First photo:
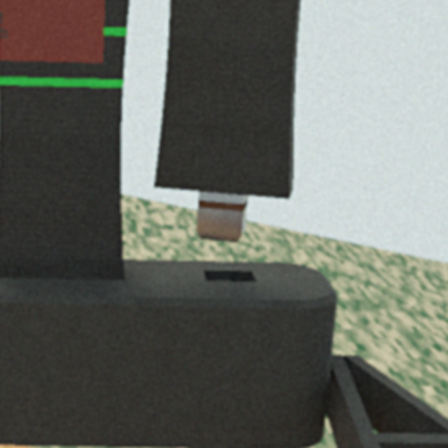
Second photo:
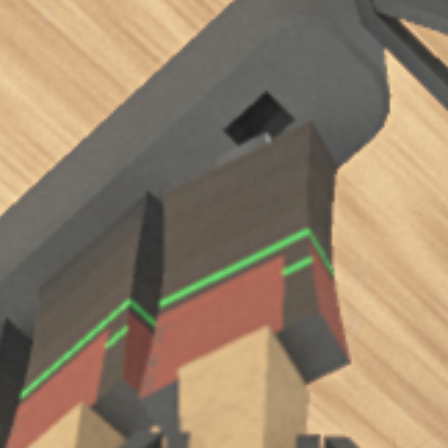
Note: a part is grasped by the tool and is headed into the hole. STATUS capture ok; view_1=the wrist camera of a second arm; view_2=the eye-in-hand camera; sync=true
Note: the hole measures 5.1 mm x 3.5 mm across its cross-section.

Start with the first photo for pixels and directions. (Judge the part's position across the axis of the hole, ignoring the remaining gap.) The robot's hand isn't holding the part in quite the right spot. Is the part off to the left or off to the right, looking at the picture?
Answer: It's off to the left.
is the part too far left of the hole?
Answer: yes
